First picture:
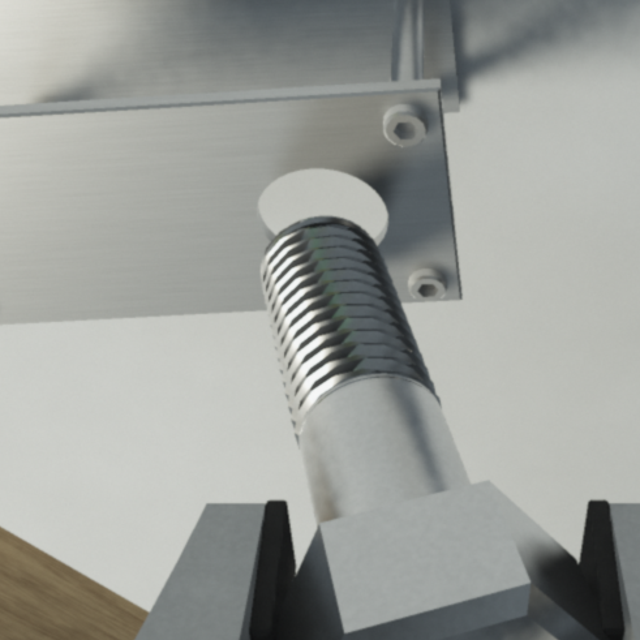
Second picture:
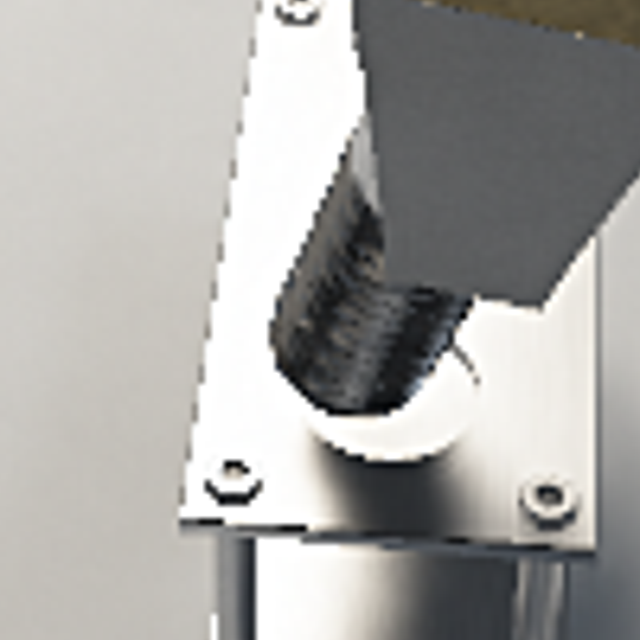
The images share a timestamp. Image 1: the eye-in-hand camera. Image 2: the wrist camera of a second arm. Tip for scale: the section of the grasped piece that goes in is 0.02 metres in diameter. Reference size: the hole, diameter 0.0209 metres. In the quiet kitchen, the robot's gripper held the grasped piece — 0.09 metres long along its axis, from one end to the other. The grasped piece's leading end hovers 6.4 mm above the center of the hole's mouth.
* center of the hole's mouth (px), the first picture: [322, 218]
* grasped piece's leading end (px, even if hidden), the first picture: [321, 267]
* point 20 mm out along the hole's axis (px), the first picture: [314, 312]
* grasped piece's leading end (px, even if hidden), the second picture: [350, 343]
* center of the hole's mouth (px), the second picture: [389, 387]
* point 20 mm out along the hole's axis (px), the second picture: [393, 266]
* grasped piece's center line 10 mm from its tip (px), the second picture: [370, 304]
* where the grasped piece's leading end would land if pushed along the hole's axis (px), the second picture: [349, 380]
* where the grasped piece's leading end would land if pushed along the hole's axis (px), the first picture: [323, 239]
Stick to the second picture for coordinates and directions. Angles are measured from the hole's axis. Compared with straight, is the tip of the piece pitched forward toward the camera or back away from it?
The tip is pitched back away from the camera.
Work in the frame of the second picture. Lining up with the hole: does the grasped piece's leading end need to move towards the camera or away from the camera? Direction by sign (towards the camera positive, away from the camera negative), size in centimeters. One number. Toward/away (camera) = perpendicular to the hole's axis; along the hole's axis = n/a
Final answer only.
0.1
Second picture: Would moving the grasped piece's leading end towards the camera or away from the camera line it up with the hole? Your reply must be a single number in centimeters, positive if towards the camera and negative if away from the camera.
0.1
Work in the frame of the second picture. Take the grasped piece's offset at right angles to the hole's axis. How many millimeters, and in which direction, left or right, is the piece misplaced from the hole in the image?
5 mm, left
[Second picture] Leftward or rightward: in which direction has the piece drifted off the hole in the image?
Leftward
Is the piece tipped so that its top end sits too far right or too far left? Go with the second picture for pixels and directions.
right
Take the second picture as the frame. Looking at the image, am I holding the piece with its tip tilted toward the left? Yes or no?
Yes
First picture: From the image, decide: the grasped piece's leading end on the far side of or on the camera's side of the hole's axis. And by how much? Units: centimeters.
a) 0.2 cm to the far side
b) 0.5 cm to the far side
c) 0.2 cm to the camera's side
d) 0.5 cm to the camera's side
b
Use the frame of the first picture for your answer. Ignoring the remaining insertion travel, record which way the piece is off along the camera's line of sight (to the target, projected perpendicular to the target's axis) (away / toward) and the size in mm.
Away, 5 mm
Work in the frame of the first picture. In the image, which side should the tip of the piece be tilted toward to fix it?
Right
